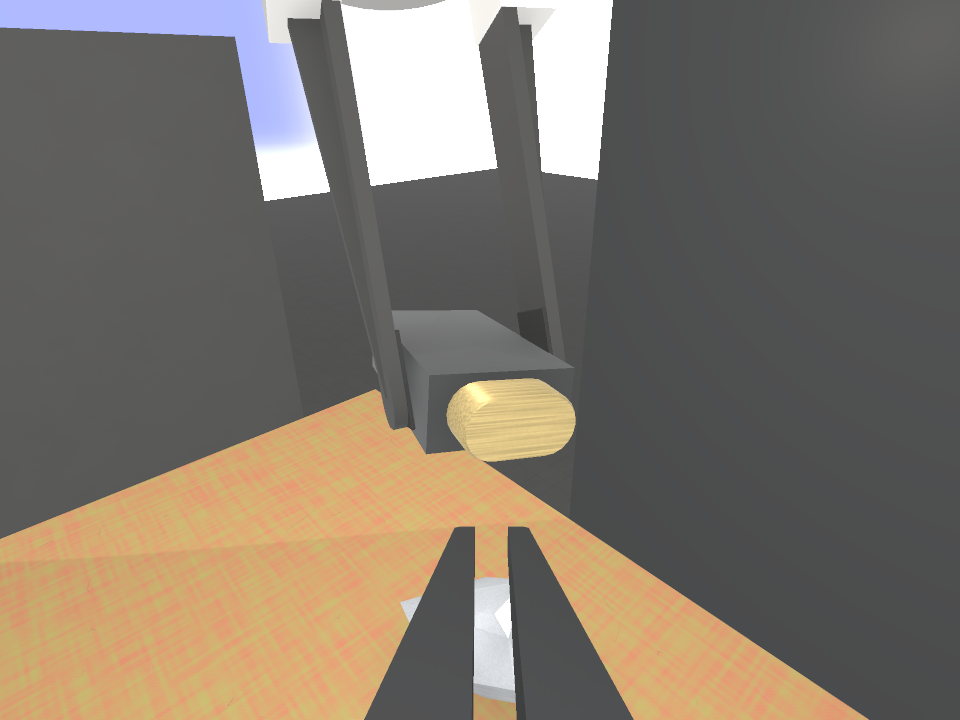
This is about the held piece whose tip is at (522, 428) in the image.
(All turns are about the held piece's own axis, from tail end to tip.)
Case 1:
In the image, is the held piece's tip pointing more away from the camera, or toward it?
toward
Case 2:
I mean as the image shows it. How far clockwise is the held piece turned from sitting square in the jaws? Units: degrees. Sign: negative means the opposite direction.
8
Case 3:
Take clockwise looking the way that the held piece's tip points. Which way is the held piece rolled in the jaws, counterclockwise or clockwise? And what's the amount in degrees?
counterclockwise, 8 deg
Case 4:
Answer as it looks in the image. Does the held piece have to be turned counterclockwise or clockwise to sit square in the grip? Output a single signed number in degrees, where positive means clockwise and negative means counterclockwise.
-8
